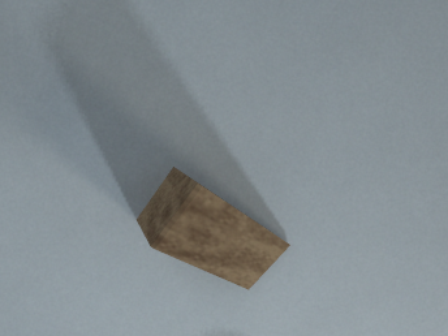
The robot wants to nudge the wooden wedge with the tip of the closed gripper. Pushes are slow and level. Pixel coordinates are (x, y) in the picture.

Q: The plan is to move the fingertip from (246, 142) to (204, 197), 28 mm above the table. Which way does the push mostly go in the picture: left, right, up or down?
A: down

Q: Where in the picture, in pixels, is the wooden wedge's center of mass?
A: (205, 229)

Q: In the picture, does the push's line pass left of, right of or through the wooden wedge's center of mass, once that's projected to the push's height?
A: Left of it

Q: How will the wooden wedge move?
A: It slides, and turns counterclockwise by about 15° (seen from above).
